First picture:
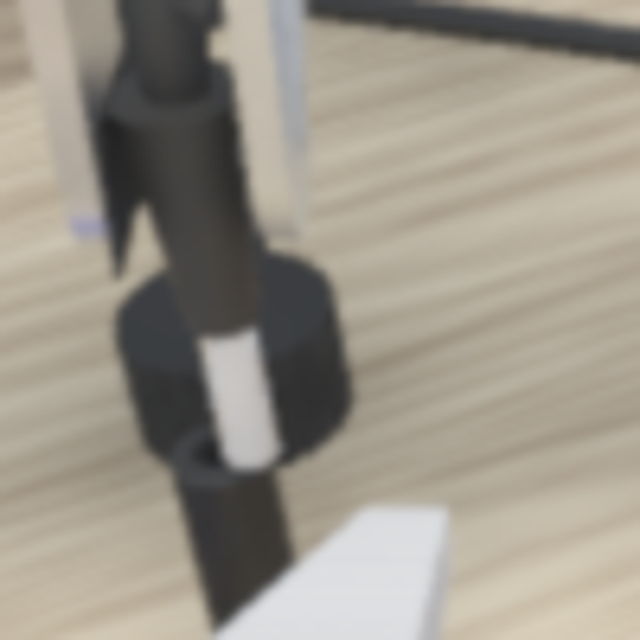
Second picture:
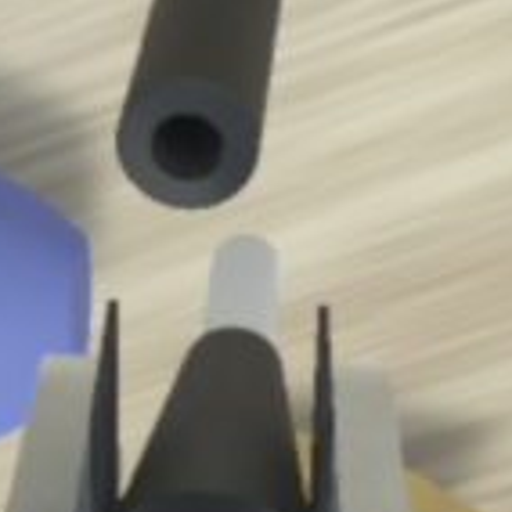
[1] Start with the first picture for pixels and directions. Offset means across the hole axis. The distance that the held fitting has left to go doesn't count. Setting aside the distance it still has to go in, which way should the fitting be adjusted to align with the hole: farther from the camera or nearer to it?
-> Farther

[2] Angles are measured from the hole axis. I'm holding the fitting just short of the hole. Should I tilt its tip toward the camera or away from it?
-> Away from the camera.

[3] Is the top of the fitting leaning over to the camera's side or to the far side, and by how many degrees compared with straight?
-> To the far side, 2 degrees.

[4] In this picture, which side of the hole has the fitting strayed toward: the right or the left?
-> It has strayed toward the right.

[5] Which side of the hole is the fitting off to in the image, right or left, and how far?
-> Right, 3.3 mm

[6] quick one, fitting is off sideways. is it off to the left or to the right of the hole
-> to the right
